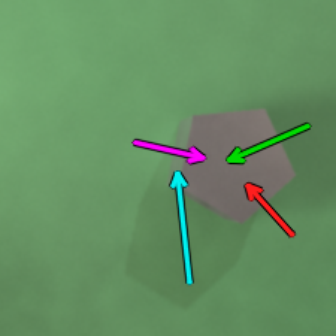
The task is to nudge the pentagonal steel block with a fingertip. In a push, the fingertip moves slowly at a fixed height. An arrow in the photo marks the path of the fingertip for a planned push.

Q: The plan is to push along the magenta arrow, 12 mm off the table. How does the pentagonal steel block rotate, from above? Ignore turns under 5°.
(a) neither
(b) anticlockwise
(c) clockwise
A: a
